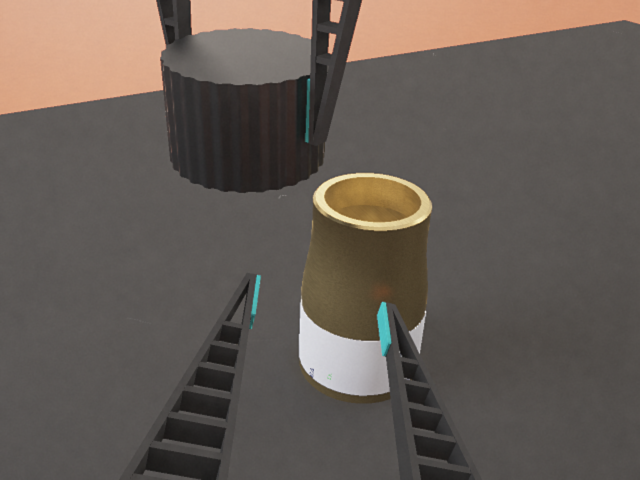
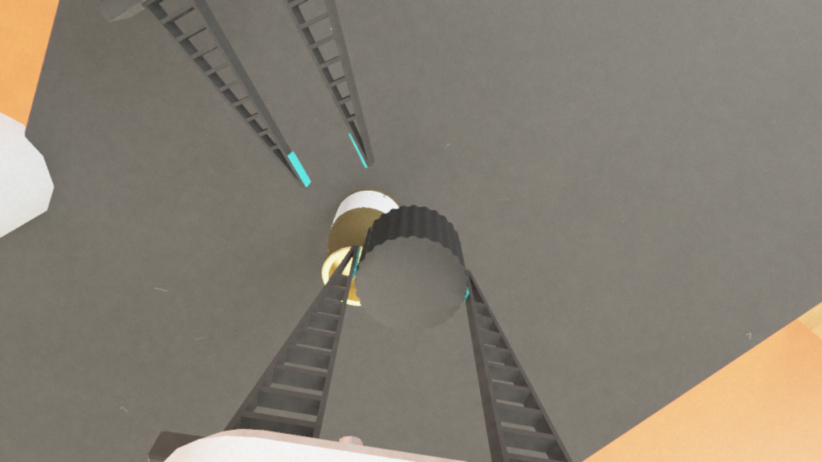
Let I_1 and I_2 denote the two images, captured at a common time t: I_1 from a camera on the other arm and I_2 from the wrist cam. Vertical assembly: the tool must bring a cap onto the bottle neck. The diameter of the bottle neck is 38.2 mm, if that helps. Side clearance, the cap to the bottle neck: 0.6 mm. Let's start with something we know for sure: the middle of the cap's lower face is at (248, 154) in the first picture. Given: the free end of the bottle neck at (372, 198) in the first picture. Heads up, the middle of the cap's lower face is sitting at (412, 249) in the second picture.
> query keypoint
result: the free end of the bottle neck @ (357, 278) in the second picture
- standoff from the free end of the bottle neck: 21.6 mm
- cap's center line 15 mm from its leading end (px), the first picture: (246, 104)
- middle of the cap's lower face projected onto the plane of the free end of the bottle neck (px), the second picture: (412, 226)
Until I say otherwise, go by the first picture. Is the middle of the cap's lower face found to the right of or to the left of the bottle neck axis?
left
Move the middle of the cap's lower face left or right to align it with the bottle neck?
right
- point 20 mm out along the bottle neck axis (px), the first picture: (377, 140)
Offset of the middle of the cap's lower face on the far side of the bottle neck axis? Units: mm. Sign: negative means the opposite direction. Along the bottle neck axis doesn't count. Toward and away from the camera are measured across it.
-17.8
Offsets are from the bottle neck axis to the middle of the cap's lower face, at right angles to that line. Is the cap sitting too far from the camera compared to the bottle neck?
No
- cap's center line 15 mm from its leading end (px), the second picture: (411, 267)
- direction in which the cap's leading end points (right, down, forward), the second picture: [0.02, -0.43, 0.90]
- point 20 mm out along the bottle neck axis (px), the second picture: (353, 302)
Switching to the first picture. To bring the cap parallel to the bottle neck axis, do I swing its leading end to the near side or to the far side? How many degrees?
3° to the near side
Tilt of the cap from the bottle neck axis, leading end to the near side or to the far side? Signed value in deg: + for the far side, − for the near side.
3
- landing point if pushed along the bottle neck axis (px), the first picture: (249, 220)
